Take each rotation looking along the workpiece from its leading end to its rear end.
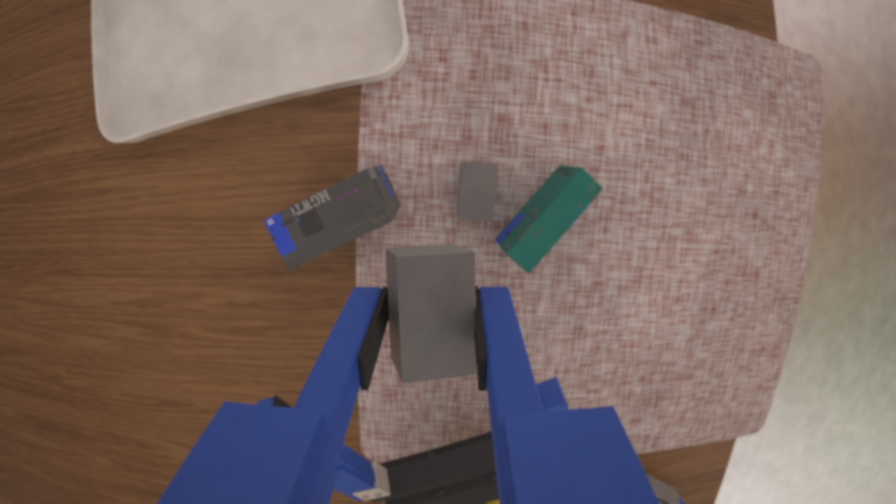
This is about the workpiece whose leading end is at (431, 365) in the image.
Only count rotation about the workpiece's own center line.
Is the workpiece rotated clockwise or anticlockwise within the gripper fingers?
Clockwise

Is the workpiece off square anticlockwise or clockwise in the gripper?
Clockwise

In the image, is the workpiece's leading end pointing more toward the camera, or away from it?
Away
